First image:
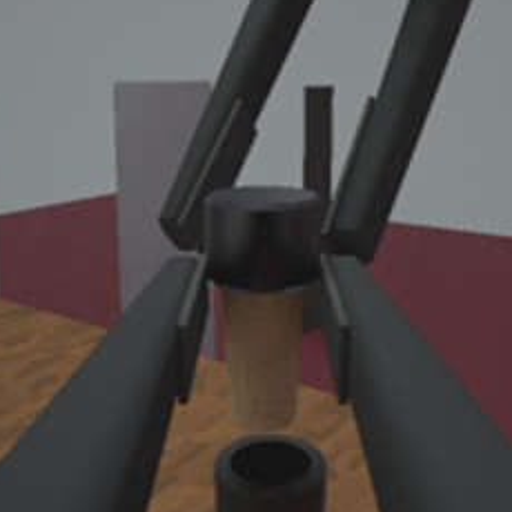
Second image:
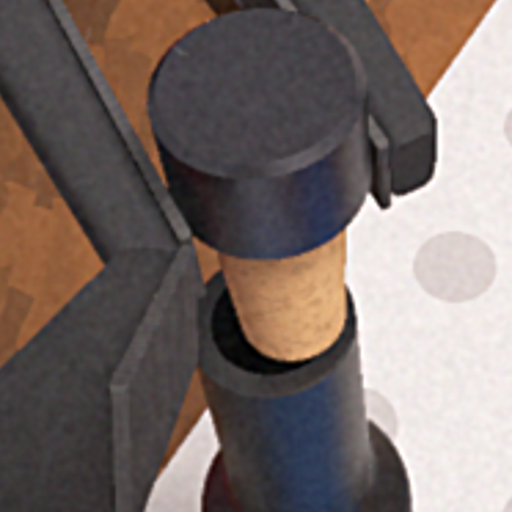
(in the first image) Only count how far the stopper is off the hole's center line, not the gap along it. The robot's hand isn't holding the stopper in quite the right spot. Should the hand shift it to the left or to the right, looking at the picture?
It should shift it to the right.

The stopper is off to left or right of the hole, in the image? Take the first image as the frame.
Left

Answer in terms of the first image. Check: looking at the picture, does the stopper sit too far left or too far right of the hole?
Too far left

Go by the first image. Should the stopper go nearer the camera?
Yes

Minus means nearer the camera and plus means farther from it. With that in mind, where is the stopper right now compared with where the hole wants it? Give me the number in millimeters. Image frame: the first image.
+4.4 mm
